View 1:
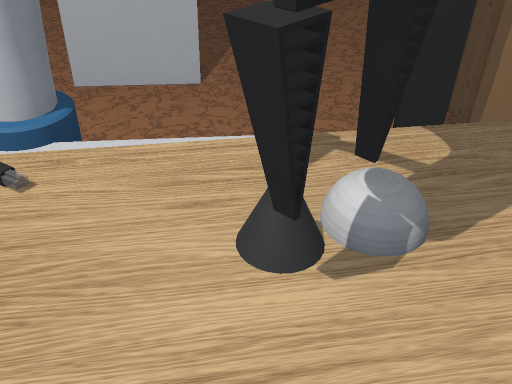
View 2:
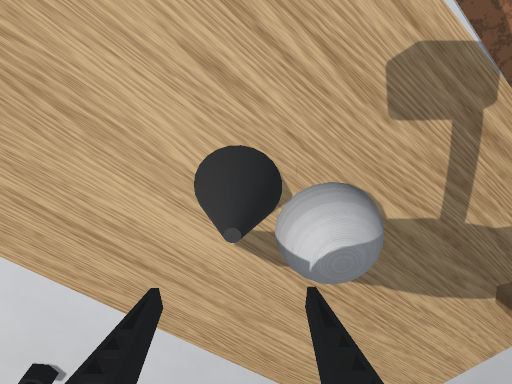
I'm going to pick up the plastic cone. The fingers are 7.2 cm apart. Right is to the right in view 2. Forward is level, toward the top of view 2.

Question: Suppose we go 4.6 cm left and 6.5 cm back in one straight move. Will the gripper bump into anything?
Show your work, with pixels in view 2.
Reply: Path of the gripper's tip: (233, 297) to (162, 375)
Height above the table: 6.1 cm to 6.1 cm
Nothing is in the way.
Answer: No
